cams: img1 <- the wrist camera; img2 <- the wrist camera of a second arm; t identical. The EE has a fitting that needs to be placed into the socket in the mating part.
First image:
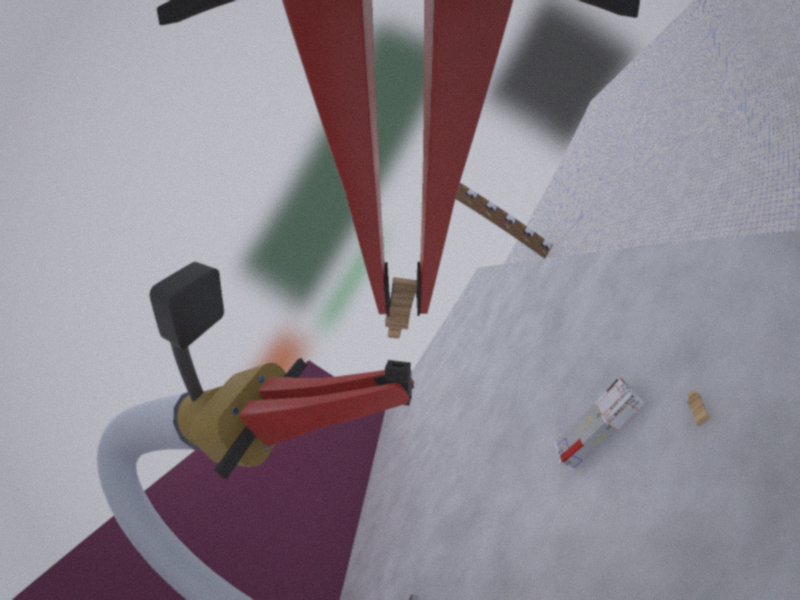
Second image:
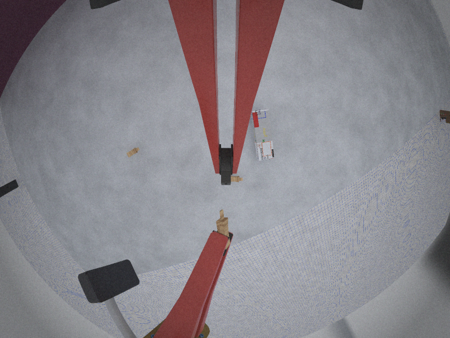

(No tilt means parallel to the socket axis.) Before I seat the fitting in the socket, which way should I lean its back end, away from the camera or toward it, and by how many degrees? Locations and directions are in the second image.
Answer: Toward the camera, by 12 degrees.

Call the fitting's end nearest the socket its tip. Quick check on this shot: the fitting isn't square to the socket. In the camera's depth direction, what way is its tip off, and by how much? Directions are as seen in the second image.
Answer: Toward the camera, 12°
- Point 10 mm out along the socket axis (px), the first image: (396, 348)
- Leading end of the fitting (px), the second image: (221, 210)
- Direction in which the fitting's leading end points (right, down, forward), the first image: [-0.19, 0.89, 0.42]
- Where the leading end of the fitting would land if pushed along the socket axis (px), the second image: (221, 183)
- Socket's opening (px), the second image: (226, 183)

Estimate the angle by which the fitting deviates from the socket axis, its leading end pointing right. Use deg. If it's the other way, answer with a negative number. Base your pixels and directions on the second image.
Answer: -5

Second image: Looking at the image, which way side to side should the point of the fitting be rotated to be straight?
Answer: Right
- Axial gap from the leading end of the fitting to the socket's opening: 18.1 mm
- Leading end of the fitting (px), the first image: (393, 337)
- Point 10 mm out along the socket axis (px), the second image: (225, 198)
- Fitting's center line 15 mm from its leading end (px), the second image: (223, 231)
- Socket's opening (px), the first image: (397, 365)
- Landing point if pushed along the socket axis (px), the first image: (395, 369)

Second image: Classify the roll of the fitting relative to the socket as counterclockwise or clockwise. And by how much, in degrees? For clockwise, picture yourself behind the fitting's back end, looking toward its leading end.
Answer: Hard to tell from this view: somewhere between 3° counterclockwise and 32° counterclockwise. A closer look or another angle would help.

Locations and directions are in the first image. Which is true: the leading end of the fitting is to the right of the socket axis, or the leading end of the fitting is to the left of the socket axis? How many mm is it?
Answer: Left, 1.0 mm

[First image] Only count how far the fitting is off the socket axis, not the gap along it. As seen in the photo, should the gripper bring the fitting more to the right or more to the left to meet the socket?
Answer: It should bring it more to the right.

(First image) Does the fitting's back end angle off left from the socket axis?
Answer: No

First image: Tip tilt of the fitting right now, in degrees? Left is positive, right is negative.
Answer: +13°
